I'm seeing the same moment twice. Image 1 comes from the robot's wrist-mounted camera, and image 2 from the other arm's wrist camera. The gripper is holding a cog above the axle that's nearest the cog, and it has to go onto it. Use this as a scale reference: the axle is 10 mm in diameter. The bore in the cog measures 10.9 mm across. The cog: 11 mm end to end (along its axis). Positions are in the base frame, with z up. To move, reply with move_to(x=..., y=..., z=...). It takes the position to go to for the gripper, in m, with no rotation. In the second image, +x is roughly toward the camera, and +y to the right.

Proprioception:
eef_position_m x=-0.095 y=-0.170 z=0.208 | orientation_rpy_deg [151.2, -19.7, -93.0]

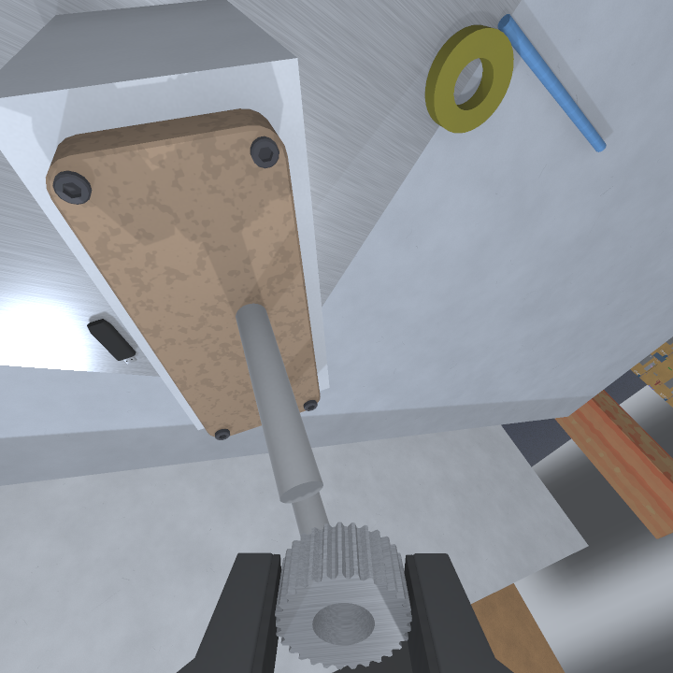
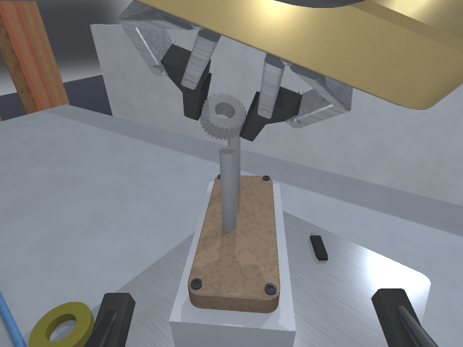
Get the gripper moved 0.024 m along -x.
move_to(x=-0.119, y=-0.170, z=0.208)
